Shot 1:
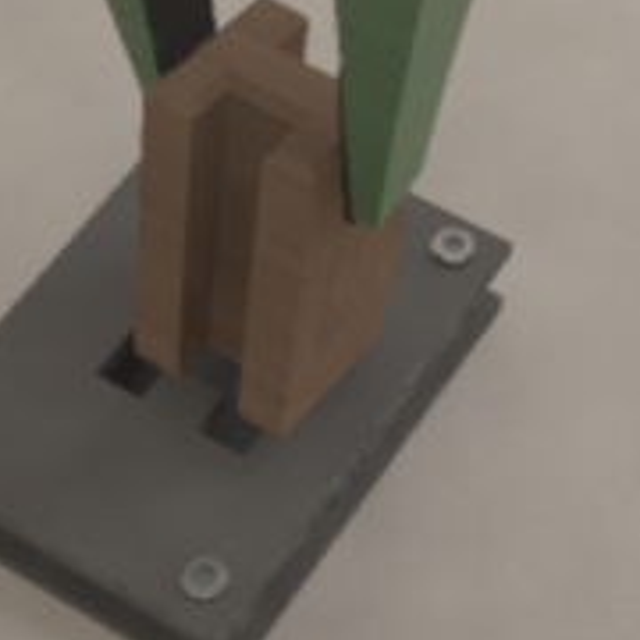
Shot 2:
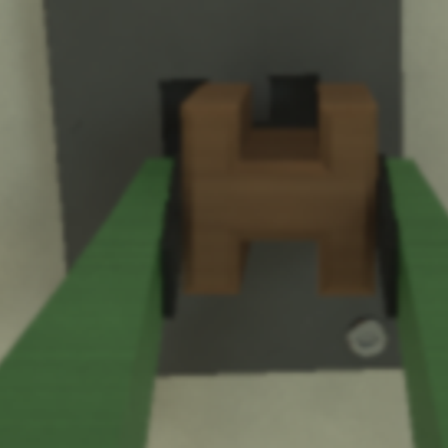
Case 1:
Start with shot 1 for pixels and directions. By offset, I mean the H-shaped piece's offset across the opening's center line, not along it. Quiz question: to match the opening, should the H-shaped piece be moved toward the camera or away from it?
Away from it

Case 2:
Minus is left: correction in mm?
-4.6 mm

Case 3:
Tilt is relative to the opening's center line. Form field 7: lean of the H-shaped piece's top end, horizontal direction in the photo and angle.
Right, 5°

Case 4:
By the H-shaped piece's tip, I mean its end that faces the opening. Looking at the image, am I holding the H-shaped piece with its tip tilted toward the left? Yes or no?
Yes

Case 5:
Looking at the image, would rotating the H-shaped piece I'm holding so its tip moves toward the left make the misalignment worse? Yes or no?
Yes

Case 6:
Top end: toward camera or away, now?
away

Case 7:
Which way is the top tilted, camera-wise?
Away from the camera.

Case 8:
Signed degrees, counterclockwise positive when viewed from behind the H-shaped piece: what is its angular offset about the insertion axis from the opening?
-2

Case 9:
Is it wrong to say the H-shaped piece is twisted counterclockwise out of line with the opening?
Yes

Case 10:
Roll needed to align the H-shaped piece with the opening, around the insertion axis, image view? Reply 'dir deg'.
ccw 2
